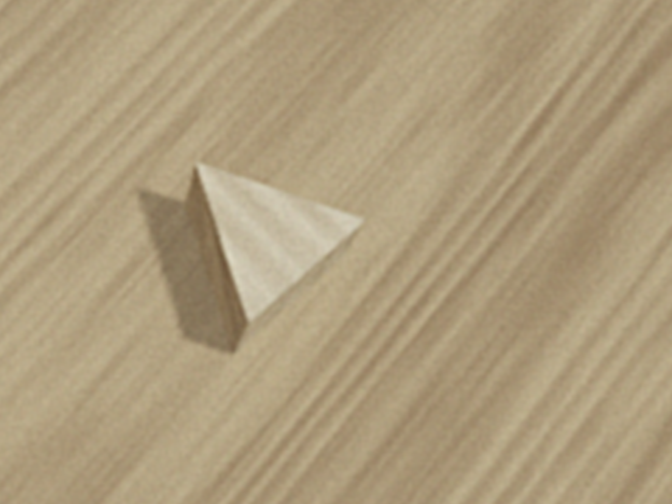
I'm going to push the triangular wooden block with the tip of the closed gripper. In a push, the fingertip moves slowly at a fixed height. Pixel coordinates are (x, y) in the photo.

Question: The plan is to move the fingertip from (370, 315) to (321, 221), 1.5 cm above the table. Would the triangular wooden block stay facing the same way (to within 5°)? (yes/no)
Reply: no
